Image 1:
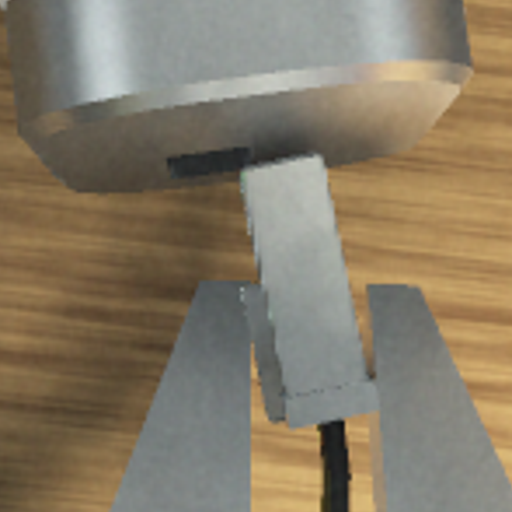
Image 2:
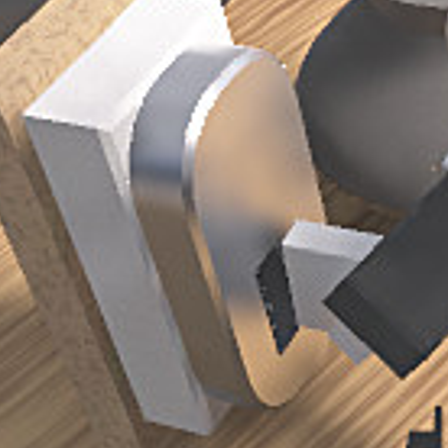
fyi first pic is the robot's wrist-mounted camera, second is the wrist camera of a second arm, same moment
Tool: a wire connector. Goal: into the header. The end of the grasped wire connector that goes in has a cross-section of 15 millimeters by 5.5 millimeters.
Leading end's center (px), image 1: (277, 163)
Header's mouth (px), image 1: (210, 163)
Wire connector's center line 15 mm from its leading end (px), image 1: (322, 379)
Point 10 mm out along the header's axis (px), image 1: (228, 307)
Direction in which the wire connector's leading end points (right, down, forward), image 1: [-0.21, -0.97, 0.10]
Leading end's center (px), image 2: (296, 273)
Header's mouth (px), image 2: (277, 302)
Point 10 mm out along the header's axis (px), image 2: (343, 316)
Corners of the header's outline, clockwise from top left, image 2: (275, 244), (299, 330), (279, 357), (254, 271)
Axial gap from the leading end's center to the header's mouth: 0.7 mm
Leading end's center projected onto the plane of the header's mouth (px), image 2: (291, 272)
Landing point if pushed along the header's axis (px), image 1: (276, 152)

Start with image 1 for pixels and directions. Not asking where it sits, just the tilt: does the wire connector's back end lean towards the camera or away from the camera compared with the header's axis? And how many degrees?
Away, 4 degrees

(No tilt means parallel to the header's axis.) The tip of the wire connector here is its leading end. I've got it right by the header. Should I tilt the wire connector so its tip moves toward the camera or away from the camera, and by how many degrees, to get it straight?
Tip away from the camera, 4°

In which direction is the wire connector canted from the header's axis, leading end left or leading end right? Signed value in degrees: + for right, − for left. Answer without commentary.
-4

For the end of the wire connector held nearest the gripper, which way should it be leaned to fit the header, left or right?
left

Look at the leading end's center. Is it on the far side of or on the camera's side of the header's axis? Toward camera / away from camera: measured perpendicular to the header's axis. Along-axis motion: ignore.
Camera's side

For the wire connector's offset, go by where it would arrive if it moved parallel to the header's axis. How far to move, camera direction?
1.3 mm away from the camera.
